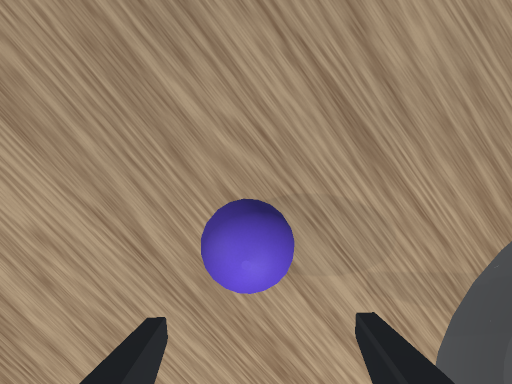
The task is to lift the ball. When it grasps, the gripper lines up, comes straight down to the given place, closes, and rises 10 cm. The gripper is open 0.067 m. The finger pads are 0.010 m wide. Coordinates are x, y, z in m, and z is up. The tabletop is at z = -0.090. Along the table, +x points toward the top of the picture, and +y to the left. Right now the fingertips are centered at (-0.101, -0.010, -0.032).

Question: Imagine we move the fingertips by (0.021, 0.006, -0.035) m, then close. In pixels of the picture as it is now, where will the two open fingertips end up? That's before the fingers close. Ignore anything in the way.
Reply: (171, 237) and (320, 233)

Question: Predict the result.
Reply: It's held firmly, and lifts cleanly.

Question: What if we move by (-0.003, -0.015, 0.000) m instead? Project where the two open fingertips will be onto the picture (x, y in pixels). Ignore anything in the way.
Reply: (209, 334) and (397, 330)

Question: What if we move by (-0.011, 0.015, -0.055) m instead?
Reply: (168, 282) and (295, 279)

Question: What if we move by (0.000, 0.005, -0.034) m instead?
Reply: (174, 281) and (321, 278)
